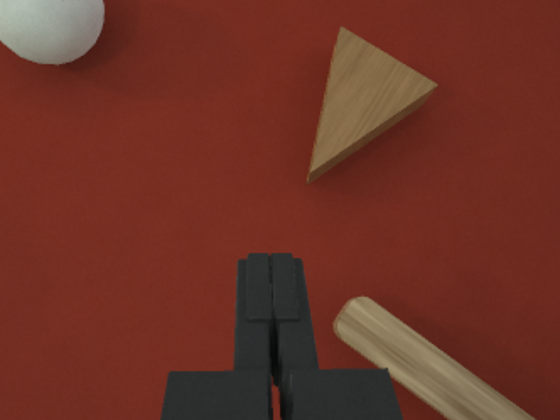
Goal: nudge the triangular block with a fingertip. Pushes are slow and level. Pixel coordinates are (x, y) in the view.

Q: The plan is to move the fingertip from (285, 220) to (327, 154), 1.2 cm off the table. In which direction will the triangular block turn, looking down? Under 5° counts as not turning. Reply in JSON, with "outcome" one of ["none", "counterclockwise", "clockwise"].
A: {"outcome": "none"}
